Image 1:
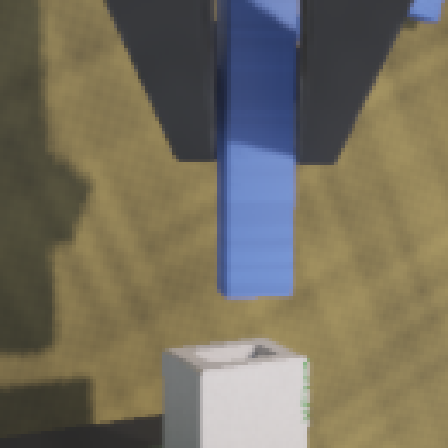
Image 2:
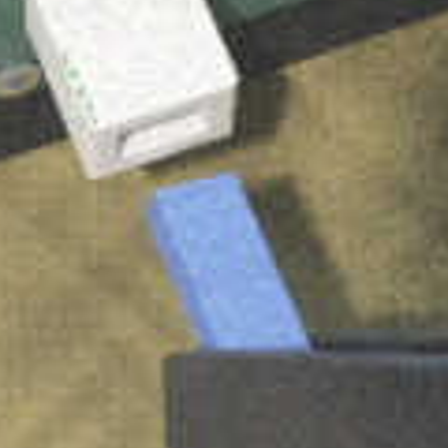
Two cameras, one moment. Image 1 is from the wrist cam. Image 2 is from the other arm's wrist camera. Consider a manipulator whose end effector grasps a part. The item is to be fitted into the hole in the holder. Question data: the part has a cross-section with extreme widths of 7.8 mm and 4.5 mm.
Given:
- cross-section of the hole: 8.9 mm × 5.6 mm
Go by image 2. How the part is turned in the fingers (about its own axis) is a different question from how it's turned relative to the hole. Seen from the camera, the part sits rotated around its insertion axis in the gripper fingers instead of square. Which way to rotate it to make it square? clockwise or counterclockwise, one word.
clockwise

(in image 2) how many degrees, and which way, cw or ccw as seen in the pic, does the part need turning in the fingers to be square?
16° cw

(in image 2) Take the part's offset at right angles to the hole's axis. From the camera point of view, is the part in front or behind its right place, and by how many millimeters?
In front, 3.4 mm

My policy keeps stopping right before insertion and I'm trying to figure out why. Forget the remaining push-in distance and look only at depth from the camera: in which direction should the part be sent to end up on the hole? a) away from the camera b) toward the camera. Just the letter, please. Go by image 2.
a

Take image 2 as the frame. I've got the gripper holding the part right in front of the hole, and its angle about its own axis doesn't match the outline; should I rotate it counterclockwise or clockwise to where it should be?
Rotate it 12° counterclockwise.
